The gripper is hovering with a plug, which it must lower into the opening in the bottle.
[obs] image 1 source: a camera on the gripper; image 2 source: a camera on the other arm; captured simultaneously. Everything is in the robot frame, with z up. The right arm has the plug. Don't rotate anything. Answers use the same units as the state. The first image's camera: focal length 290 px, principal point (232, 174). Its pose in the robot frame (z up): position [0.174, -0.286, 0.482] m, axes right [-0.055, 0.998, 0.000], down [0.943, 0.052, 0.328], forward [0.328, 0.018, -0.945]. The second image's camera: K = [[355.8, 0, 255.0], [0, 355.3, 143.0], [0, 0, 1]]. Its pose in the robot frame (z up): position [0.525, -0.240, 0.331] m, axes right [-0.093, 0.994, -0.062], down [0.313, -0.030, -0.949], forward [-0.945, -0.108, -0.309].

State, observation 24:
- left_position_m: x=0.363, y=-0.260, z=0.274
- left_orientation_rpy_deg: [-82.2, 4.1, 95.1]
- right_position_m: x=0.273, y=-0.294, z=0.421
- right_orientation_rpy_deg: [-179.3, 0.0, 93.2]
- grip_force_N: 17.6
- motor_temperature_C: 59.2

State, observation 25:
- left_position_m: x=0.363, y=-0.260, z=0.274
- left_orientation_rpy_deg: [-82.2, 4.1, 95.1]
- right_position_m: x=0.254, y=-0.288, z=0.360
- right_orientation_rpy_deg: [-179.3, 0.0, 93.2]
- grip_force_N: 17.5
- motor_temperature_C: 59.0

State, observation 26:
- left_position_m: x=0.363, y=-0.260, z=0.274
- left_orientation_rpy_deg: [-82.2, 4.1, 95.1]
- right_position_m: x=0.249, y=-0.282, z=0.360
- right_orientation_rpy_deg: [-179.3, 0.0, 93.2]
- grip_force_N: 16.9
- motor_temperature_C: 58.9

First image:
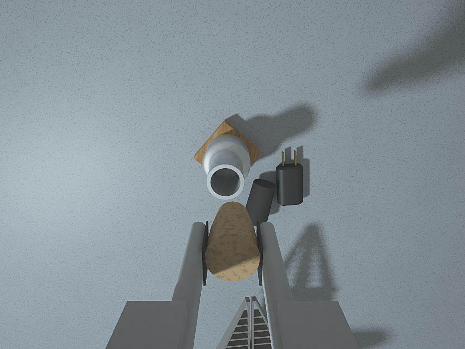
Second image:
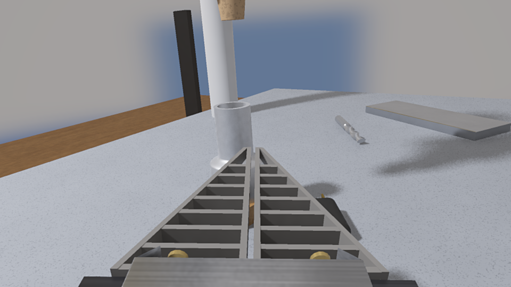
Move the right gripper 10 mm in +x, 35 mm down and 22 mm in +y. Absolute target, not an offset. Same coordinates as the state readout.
x=0.259, y=-0.260, z=0.325
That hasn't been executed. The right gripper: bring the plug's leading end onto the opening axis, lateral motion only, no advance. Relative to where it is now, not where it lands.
x=0.005, y=-0.005, z=0.000
